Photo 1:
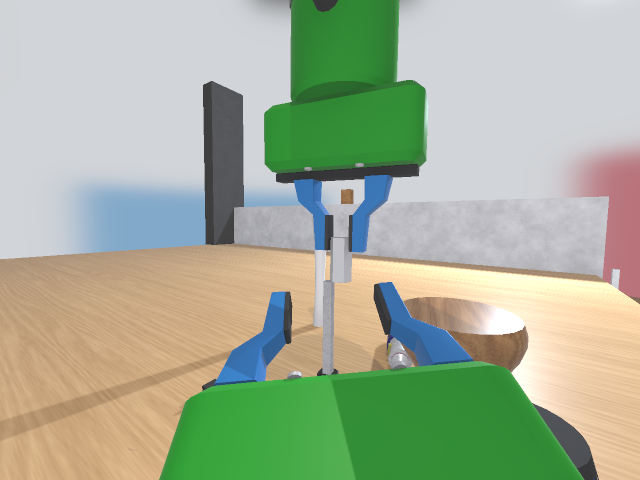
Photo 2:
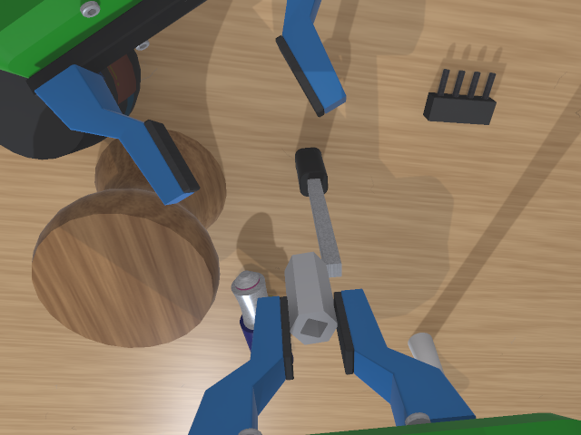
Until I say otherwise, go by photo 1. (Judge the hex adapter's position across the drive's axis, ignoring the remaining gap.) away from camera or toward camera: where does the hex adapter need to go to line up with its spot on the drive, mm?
away from camera, 7.9 mm
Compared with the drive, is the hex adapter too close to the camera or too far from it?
Too close
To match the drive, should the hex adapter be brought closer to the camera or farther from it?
Farther
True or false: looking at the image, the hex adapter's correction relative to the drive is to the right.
False
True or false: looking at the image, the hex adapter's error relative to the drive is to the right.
True
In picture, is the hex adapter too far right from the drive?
Yes
